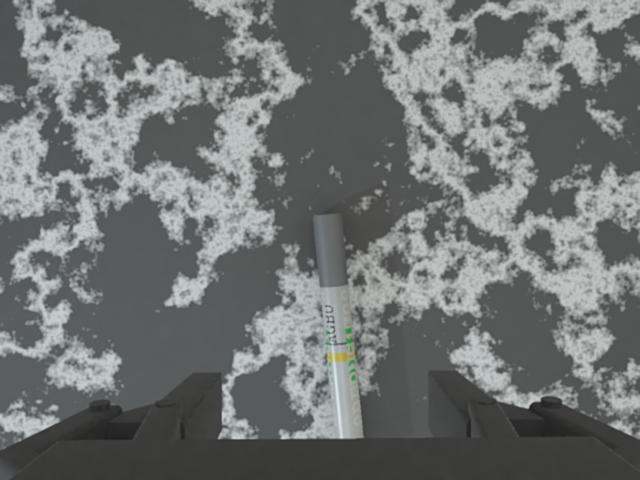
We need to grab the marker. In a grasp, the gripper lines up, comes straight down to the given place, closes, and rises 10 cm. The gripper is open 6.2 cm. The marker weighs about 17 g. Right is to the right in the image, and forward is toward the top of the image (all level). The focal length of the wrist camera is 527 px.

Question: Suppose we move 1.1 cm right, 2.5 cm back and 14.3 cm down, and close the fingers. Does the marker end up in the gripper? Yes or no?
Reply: Yes

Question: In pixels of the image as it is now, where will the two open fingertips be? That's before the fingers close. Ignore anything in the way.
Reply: (290, 366) and (398, 365)

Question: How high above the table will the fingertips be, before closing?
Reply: 0.5 cm

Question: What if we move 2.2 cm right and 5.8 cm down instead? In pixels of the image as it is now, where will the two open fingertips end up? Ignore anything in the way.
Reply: (302, 357) and (454, 356)

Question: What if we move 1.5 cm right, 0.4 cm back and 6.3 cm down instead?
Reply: (287, 364) and (435, 362)
